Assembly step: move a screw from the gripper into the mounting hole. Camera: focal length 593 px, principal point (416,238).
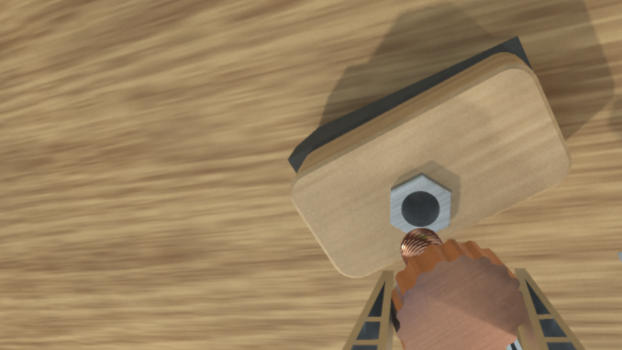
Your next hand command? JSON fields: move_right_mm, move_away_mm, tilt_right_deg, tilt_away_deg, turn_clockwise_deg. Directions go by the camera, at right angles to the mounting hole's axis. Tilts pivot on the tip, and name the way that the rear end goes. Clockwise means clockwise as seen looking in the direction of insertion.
{"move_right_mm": 0.0, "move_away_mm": 2.4, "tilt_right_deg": -13, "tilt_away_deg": 4, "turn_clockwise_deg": 0}
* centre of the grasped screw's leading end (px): (420,246)
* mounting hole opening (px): (420,209)
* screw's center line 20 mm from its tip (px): (437,275)
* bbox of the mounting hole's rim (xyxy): [401, 191, 439, 226]
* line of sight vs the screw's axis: 25°
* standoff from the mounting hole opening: 33 mm
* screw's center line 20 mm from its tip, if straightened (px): (419,282)
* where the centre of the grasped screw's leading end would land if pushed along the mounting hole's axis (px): (420,202)
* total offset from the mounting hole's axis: 2 mm
